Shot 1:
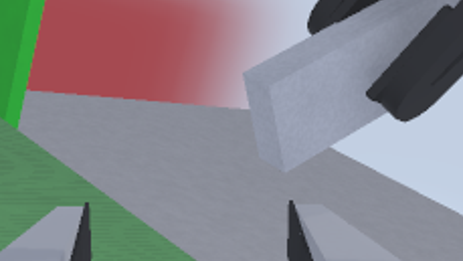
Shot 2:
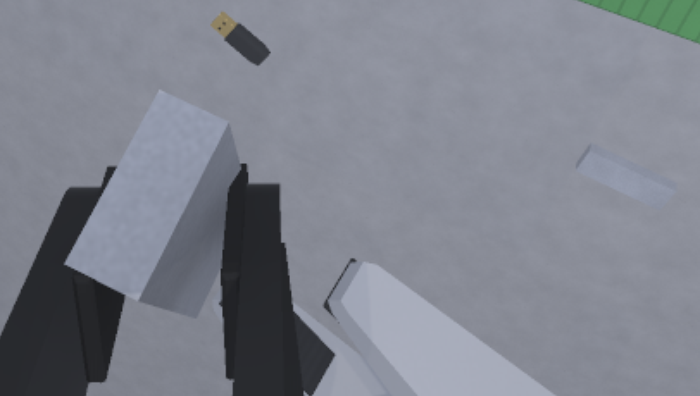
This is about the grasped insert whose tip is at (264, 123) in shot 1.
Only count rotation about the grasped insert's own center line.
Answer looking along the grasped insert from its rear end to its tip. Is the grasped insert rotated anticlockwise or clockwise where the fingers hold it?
clockwise
